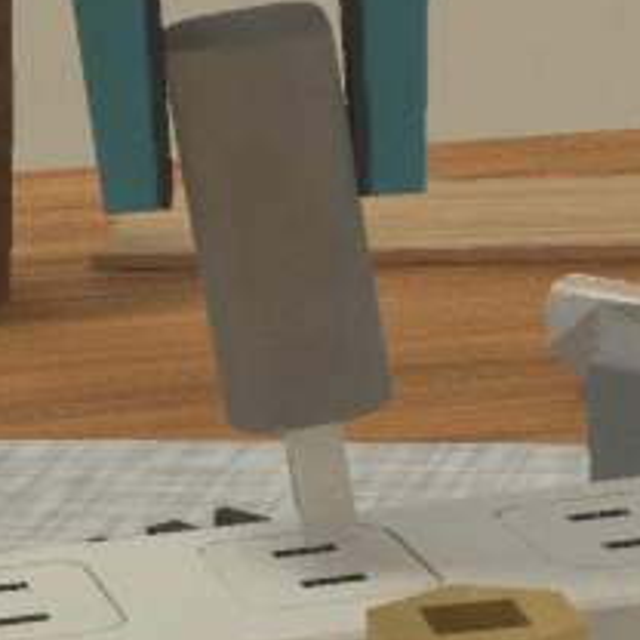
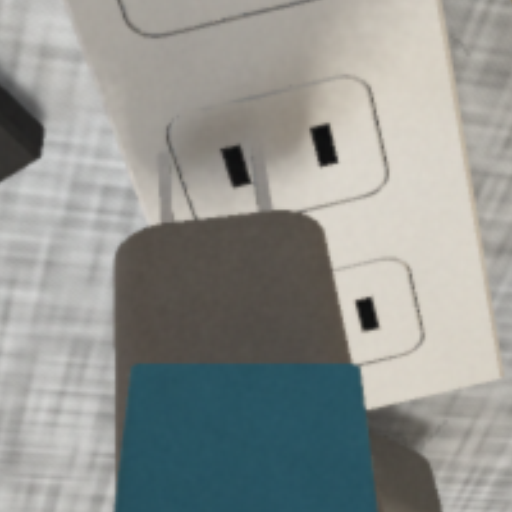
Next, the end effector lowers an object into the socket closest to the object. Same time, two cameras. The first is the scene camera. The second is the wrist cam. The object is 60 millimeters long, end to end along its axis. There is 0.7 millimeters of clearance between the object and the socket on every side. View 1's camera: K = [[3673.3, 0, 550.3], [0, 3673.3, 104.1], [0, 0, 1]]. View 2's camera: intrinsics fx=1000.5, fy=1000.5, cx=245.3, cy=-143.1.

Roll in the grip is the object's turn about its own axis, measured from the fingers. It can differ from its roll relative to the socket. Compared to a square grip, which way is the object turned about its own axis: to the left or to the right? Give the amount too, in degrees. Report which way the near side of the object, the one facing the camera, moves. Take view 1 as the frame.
2° right
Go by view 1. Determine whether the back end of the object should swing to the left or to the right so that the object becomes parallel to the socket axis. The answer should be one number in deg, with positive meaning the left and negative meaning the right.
-7
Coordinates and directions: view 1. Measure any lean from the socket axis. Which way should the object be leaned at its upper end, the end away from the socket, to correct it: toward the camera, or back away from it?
Back away from it
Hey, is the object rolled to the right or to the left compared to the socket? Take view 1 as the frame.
Left
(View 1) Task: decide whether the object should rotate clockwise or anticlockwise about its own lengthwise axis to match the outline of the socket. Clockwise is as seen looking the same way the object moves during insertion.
Anticlockwise
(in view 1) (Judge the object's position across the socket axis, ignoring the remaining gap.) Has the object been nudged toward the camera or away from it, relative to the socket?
Away from it
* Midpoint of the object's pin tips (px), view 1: (328, 527)
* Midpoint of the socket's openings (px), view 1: (318, 565)
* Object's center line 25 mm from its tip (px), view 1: (293, 321)
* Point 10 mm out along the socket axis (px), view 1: (315, 480)
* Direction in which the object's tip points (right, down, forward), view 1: [0.15, 0.97, 0.20]
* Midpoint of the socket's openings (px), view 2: (280, 156)
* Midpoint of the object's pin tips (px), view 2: (210, 160)
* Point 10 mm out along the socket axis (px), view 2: (289, 210)
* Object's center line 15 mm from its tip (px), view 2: (220, 256)
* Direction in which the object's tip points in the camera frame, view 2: [-0.12, -0.55, 0.83]
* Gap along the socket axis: 1.6 mm
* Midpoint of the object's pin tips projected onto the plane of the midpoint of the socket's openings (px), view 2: (209, 152)
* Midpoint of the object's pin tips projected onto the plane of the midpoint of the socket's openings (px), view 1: (329, 540)
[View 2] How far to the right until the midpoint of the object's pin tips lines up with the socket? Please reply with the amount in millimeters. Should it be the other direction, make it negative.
9.7
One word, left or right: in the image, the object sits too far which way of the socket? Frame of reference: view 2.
left
